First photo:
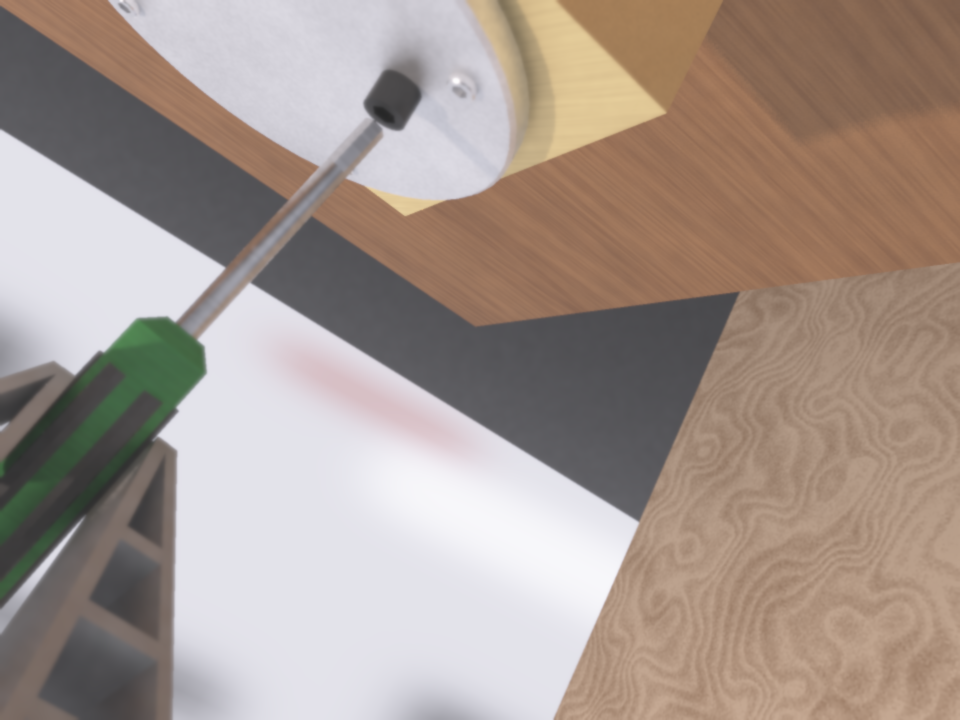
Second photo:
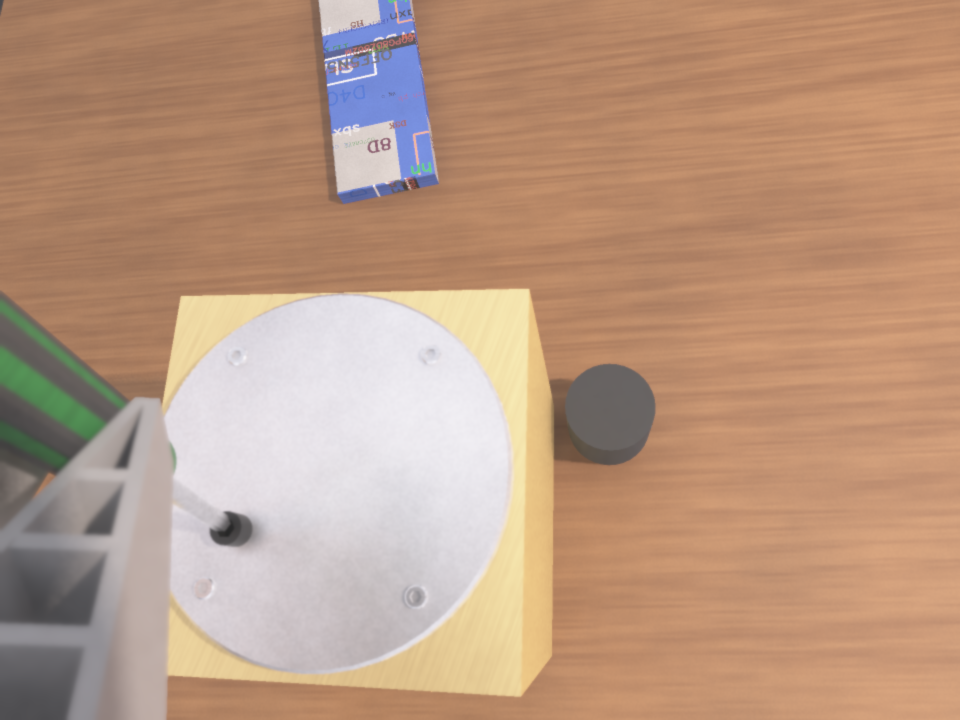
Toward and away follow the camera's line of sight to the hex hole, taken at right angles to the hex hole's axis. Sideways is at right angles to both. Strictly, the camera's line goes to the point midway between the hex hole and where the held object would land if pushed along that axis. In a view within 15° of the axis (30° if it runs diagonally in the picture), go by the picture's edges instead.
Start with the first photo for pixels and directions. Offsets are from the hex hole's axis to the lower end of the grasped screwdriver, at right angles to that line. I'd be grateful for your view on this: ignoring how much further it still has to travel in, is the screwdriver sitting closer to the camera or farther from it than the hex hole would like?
farther

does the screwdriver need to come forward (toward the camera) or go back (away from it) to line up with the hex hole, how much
forward, 0.9 mm

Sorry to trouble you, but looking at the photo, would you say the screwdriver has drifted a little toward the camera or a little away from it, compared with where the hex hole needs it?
away

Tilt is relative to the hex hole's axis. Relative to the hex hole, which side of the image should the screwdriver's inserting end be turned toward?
Left

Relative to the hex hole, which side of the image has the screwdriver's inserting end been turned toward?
Right

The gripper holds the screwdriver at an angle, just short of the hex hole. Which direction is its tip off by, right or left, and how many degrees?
Right, 10.1 degrees

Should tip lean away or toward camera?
away

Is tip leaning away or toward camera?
toward

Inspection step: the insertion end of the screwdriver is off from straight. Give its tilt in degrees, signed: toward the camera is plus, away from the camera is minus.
4.6°
